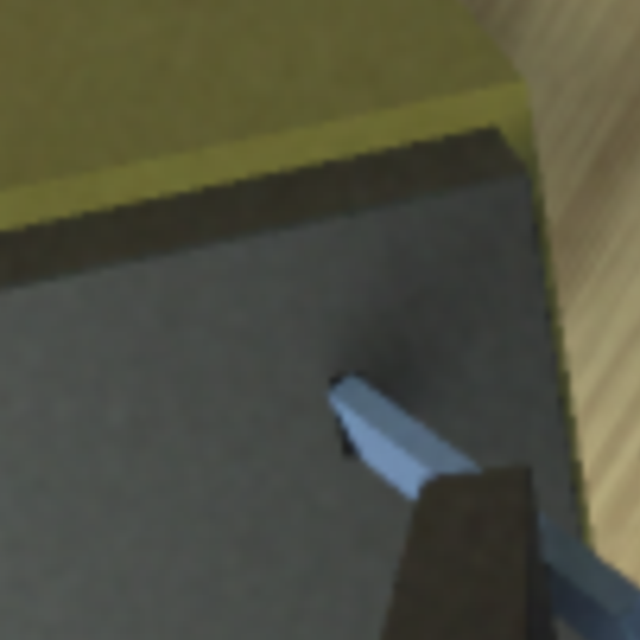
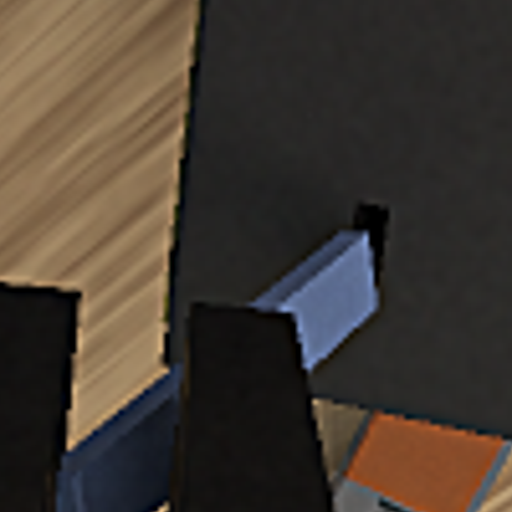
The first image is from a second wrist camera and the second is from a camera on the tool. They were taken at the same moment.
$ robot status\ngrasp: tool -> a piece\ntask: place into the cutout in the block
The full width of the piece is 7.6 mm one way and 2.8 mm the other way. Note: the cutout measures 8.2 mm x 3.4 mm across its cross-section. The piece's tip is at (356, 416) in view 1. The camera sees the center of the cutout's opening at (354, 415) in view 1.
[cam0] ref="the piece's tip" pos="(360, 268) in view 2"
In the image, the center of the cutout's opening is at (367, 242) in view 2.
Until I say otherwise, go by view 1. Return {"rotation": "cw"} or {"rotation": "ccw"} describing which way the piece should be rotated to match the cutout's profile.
{"rotation": "cw"}
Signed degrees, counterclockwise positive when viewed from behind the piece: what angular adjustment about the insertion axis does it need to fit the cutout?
-16
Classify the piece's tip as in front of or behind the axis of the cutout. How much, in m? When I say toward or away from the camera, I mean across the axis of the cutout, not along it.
In front, 0.001 m
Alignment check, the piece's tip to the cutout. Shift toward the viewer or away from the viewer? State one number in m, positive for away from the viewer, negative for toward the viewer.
+0.001
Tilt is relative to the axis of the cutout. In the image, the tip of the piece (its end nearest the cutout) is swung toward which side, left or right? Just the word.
left
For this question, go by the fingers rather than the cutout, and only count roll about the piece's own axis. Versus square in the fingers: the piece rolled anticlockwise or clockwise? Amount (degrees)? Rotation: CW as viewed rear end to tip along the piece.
Anticlockwise, 16 degrees
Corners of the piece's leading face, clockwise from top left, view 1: (325, 391), (351, 373), (387, 441), (362, 458)
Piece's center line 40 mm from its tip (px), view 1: (571, 582)
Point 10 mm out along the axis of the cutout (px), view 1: (370, 458)
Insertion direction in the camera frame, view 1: [-0.16, -0.44, 0.89]
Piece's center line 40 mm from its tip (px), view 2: (150, 449)
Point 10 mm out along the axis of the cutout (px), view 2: (352, 286)
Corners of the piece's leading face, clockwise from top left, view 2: (343, 231), (369, 231), (378, 306), (352, 304)
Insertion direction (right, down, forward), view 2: [0.22, -0.33, 0.92]
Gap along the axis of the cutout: 0.003 m
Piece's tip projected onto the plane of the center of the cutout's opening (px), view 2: (365, 254)
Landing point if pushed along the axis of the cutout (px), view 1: (351, 402)
